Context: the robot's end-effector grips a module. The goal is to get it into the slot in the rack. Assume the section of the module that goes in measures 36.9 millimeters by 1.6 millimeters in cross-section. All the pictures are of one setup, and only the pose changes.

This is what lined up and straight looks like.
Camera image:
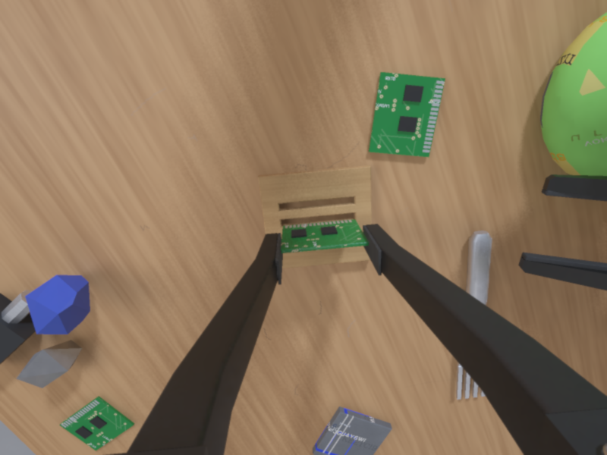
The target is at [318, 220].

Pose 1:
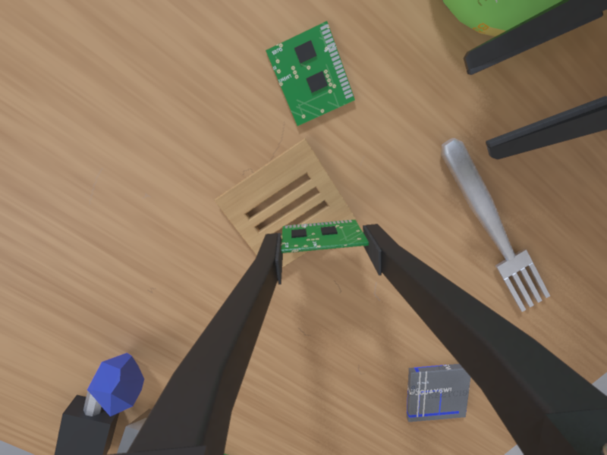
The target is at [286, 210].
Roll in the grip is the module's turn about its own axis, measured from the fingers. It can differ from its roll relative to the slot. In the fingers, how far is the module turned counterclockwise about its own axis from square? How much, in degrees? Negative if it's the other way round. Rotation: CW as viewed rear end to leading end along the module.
0

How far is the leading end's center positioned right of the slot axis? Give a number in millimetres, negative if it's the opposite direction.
15.5

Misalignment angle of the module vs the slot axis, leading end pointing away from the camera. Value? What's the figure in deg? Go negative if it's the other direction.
-1

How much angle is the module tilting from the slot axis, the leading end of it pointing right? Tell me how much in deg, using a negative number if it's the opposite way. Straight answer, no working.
1

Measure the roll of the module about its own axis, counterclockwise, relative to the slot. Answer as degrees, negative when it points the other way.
-28

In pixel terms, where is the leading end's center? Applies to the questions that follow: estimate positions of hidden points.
[319, 223]

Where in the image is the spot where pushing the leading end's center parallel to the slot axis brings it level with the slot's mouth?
[317, 218]

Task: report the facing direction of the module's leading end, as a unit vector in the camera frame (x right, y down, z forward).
[-0.03, -0.33, 0.94]

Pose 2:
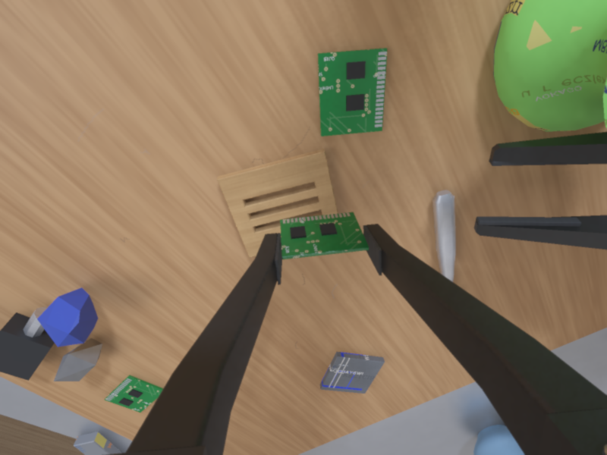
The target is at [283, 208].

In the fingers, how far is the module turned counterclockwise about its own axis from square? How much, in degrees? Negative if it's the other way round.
0

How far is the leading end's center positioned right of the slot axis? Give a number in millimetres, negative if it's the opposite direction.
16.3

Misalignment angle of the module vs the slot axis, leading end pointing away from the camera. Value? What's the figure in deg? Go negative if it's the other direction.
0

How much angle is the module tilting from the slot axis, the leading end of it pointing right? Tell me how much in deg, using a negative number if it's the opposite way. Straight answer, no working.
0

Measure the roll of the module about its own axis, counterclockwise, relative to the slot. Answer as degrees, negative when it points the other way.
-9

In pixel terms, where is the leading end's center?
[316, 216]

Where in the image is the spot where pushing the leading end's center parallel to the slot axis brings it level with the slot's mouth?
[313, 201]

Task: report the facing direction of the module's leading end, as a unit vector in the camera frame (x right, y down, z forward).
[-0.09, -0.52, 0.85]

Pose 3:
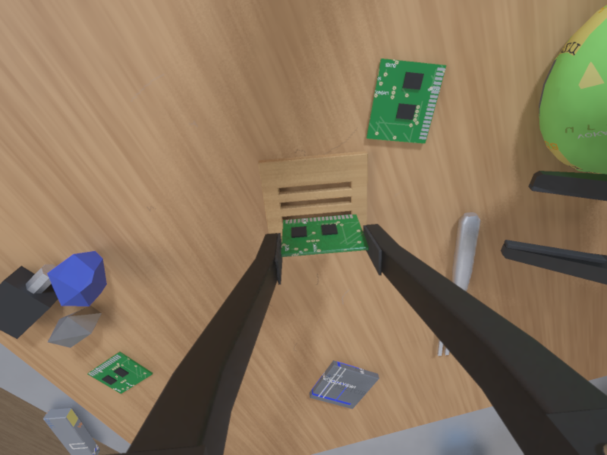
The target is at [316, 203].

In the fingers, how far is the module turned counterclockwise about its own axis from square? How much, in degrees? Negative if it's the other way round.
0

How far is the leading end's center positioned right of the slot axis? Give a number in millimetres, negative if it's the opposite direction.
0.7

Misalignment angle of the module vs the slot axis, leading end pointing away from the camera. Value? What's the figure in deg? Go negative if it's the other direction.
0

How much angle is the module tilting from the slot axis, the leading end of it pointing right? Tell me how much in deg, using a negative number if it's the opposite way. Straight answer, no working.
0

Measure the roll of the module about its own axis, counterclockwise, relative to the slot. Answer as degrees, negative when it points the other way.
0

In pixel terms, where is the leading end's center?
[319, 218]

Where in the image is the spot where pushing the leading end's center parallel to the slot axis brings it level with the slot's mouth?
[317, 202]

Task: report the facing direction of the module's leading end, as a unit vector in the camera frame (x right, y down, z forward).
[-0.03, -0.49, 0.87]

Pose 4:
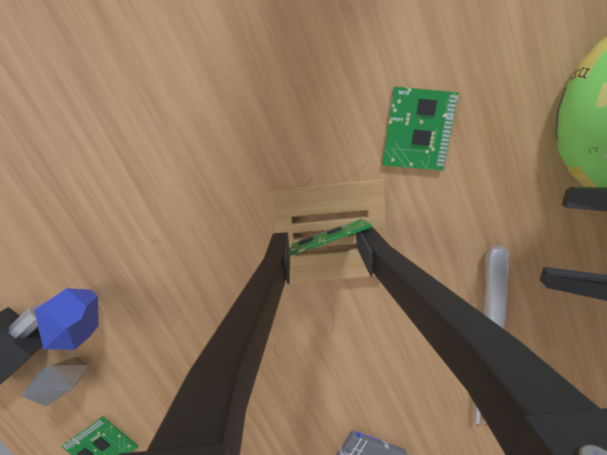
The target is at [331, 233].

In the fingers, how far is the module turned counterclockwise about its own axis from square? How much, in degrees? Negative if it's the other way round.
15

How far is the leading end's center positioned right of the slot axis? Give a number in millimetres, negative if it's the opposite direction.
-2.0

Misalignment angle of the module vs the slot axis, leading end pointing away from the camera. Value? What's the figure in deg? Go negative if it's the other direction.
11

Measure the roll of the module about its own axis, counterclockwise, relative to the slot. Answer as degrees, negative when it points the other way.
15

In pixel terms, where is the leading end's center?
[326, 232]

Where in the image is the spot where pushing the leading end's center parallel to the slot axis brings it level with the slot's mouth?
[326, 231]

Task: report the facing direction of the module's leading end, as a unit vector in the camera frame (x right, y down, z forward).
[0.03, -0.09, 1.00]
